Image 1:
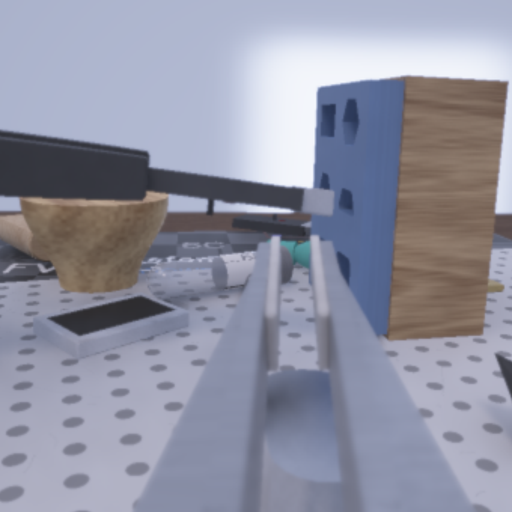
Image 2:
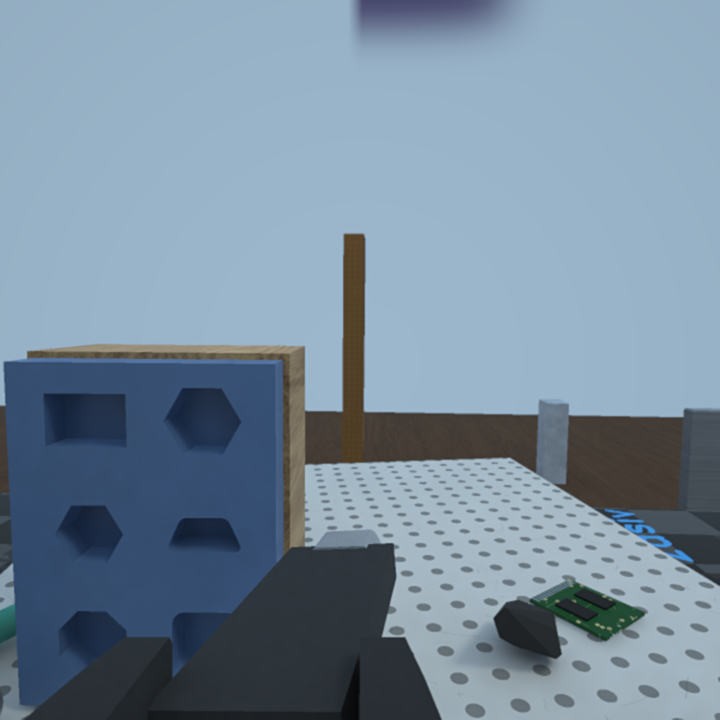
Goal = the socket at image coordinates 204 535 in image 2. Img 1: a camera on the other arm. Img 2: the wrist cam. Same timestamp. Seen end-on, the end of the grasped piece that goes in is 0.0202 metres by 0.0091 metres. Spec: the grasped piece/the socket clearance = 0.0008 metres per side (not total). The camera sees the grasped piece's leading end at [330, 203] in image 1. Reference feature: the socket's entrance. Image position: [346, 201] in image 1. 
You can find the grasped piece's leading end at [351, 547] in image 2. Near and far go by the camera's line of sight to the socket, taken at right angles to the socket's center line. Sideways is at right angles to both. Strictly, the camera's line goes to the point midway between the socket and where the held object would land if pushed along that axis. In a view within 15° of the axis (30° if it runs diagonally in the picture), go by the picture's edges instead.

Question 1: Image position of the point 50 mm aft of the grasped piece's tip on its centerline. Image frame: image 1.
[190, 184]
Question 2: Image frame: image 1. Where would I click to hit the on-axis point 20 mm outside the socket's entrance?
[302, 201]
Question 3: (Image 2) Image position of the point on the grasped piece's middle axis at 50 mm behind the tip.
[299, 641]
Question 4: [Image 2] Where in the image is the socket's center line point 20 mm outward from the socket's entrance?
[181, 566]
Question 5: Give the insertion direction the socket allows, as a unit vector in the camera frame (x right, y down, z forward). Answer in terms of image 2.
[0.00, -0.08, 1.00]
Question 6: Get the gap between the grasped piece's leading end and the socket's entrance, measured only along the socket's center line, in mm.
21.2 mm
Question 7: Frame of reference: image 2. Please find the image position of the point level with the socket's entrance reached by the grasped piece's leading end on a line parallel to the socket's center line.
[352, 516]
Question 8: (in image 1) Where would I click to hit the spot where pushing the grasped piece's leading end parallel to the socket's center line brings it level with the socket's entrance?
[384, 203]
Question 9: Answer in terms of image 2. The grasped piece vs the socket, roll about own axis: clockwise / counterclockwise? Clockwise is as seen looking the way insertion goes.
counterclockwise
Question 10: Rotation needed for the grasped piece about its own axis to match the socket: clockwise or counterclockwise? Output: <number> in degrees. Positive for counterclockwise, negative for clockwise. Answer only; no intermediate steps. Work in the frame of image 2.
-6
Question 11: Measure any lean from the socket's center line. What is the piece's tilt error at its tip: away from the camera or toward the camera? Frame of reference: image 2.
The tip is off by 3° away from the camera.
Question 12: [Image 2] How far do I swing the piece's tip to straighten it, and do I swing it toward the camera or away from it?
3°, toward the camera
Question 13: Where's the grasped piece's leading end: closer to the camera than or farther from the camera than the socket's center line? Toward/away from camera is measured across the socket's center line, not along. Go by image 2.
closer
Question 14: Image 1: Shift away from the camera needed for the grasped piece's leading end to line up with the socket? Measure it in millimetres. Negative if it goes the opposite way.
45.3
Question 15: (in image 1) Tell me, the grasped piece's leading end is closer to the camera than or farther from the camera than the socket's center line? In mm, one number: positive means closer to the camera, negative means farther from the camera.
45.3
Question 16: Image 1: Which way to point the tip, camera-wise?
Away from the camera.
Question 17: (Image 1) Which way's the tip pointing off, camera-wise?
Toward the camera.
